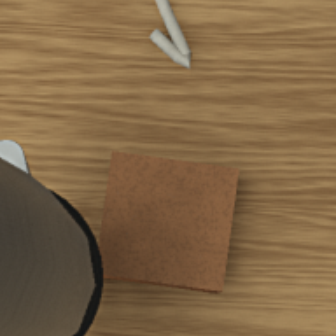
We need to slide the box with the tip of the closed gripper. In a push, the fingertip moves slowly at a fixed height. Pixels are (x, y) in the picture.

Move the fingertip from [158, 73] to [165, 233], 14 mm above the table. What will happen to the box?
It slides along with almost no turn.
